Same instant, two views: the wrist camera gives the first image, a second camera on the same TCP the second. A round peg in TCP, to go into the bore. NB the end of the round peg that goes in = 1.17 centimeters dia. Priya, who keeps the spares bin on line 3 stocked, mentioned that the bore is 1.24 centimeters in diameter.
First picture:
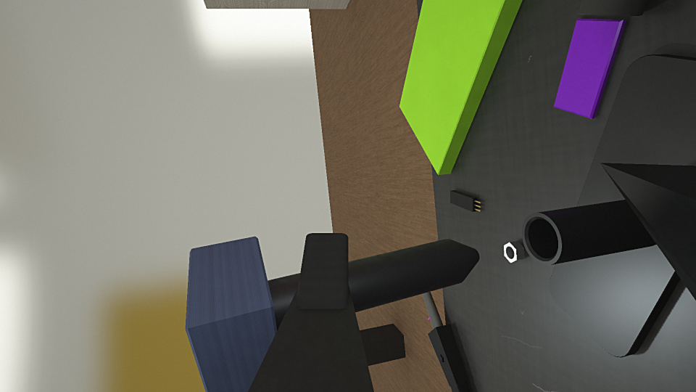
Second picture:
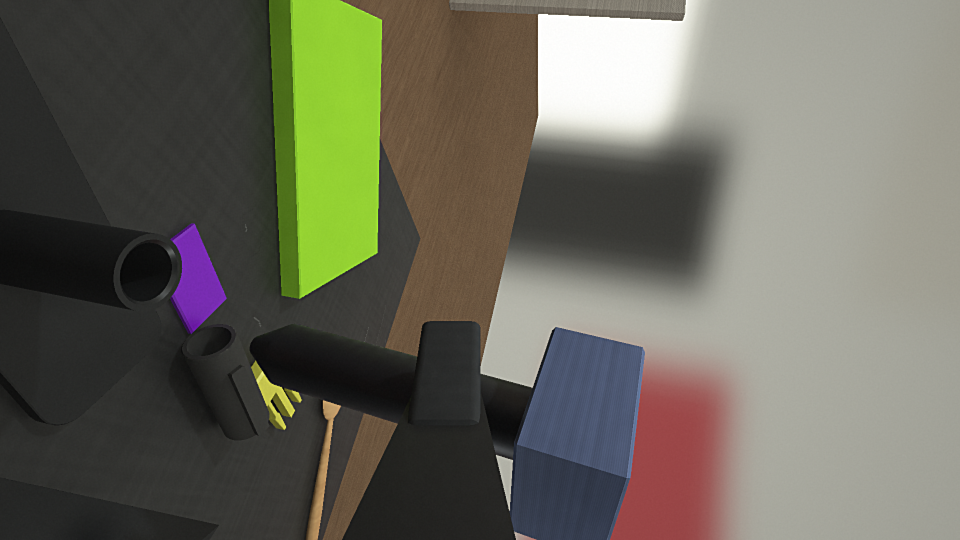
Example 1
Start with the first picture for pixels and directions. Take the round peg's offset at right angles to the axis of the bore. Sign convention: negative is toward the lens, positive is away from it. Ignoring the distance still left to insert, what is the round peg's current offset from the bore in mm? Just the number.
-10.1
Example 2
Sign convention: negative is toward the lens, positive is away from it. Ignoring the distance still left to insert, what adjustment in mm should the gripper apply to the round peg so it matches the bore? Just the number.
10.1
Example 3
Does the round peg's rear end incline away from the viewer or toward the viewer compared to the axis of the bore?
toward
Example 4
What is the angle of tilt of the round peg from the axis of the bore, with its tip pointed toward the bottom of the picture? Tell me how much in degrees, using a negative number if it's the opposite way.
-4
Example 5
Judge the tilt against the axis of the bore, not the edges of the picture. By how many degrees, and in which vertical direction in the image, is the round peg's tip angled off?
4° up
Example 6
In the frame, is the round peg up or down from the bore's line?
It's down from the line in the frame.
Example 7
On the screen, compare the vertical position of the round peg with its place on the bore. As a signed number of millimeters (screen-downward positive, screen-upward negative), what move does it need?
-1.4 mm
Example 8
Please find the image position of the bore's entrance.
x=540, y=238
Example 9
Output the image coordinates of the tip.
x=474, y=255
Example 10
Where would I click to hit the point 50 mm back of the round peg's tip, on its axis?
x=288, y=302
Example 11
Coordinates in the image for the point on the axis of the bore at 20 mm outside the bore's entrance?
x=483, y=248
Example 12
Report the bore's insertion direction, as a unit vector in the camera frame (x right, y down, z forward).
[0.97, -0.11, 0.22]
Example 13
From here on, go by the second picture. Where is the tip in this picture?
x=256, y=345
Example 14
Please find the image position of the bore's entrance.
x=150, y=272
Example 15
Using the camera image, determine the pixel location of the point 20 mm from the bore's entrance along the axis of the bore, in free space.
x=234, y=287
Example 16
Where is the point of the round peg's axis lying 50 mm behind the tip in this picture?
x=507, y=418
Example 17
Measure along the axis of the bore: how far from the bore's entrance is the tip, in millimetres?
29.1 mm
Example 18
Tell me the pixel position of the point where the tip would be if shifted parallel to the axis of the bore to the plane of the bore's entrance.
x=129, y=319
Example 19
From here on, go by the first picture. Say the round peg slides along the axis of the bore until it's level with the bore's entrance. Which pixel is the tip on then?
x=566, y=239
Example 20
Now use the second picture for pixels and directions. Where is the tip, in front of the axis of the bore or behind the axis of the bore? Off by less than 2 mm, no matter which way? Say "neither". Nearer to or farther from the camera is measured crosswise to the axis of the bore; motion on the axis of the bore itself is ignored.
neither
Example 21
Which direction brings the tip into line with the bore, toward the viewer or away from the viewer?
away
